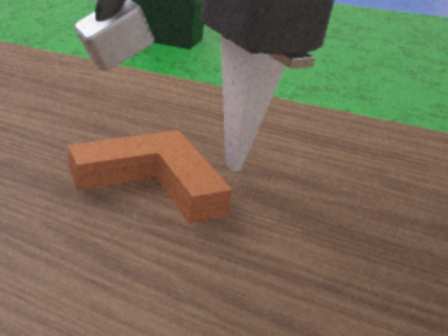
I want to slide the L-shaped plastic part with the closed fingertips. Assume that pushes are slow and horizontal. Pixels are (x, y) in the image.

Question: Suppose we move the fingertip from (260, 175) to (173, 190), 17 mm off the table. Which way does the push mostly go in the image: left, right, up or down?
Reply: left

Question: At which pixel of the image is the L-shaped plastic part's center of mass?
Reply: (152, 167)

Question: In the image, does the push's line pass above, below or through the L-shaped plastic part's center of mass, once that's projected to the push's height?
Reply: Below it

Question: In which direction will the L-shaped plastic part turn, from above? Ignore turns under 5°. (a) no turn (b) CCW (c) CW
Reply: c
